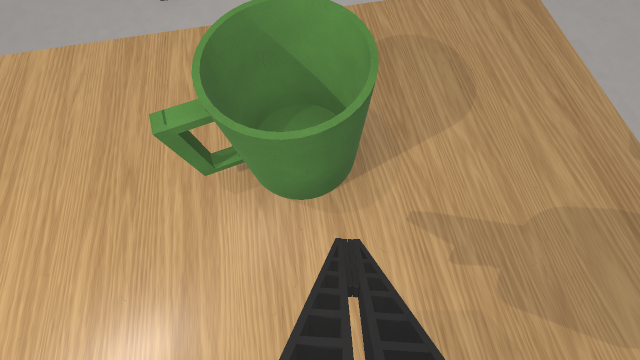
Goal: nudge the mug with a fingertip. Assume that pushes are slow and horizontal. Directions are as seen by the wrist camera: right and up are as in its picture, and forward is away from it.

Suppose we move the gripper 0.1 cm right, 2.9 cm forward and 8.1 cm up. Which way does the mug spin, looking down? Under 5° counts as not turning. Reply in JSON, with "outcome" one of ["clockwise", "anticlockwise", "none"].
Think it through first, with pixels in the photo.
The push goes from (347, 243) to (343, 94).
In the photo, it goes mostly up.
The center of mass is at (288, 124). Projected to the push's height, it's at (284, 109).
The push's line passes right of the center of mass.
Pushing up, right of the center of mass, turns it counterclockwise.
Answer: {"outcome": "anticlockwise"}
